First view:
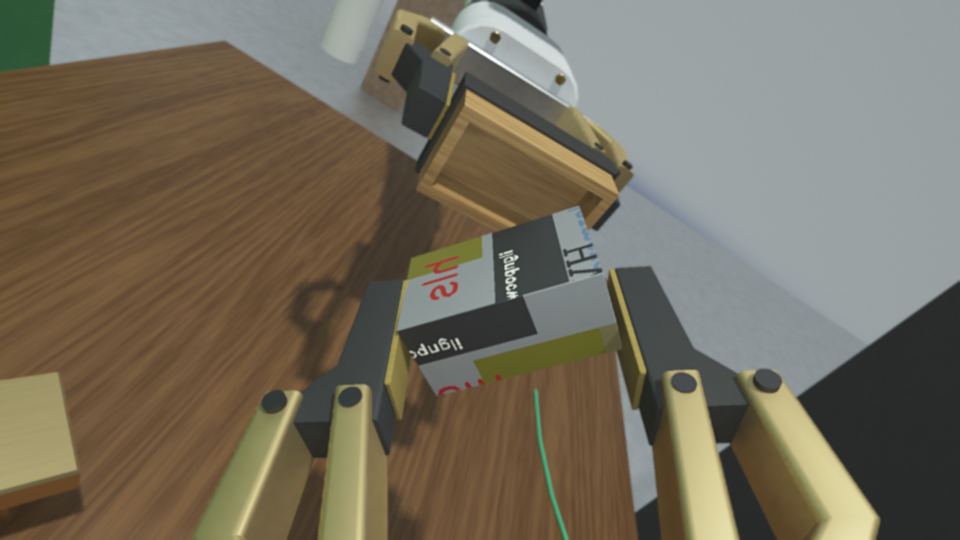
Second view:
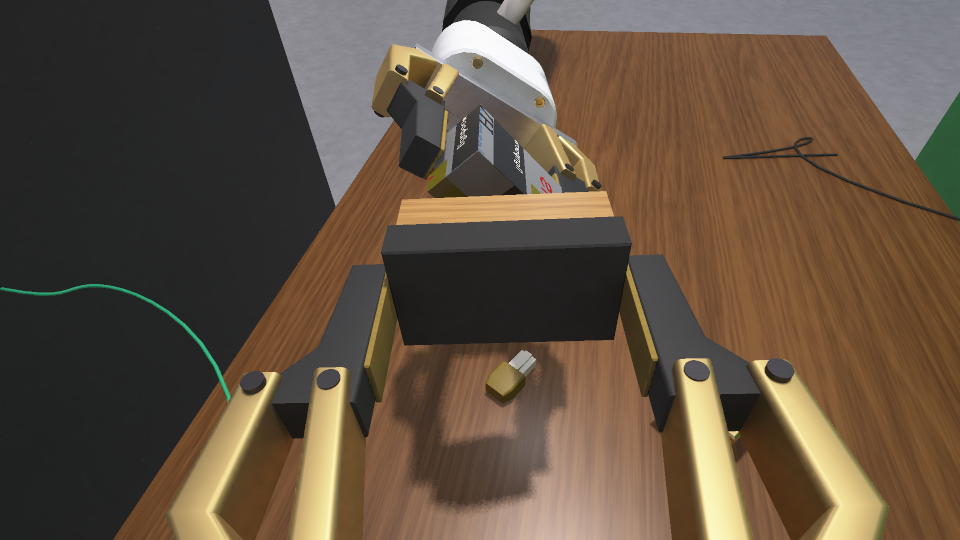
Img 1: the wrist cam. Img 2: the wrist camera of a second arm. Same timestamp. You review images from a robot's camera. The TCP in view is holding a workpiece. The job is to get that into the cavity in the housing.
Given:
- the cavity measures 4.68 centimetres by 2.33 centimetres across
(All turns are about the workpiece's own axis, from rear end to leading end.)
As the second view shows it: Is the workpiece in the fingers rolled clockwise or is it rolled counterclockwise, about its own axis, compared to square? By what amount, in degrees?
Clockwise, 15°
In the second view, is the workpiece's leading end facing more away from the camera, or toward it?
Toward
